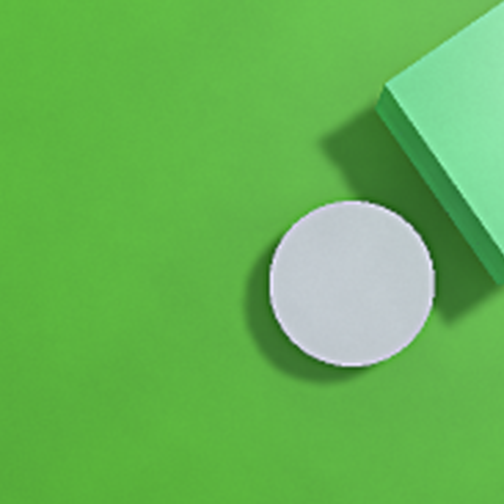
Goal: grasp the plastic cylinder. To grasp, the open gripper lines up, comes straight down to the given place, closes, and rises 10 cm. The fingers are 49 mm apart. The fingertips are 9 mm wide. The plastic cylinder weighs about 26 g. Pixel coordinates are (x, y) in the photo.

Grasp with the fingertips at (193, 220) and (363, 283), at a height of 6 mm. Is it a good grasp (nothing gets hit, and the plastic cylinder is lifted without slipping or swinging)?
No
